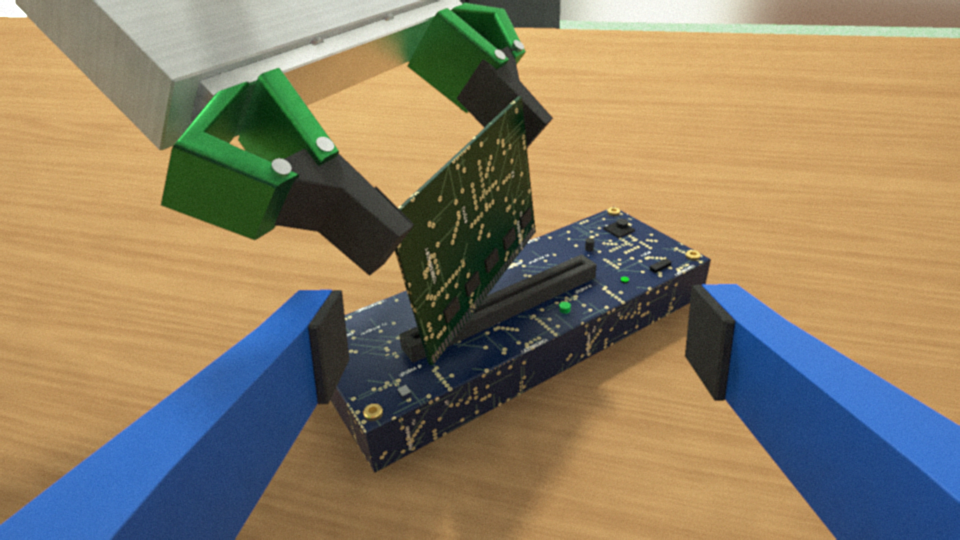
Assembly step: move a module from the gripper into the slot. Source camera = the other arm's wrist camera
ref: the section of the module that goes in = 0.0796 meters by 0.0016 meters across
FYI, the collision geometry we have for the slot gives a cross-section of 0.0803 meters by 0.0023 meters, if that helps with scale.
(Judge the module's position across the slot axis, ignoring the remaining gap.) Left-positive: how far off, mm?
6.2 mm

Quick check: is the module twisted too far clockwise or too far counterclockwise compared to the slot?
counterclockwise

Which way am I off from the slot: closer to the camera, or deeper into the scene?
Closer to the camera.

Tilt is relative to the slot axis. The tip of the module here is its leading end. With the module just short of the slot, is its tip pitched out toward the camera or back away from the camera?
Back away from the camera

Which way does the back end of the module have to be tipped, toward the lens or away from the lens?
Away from the lens

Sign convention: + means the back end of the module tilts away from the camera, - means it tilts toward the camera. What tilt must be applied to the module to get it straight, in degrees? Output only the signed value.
+5

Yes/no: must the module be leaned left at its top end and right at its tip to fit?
no
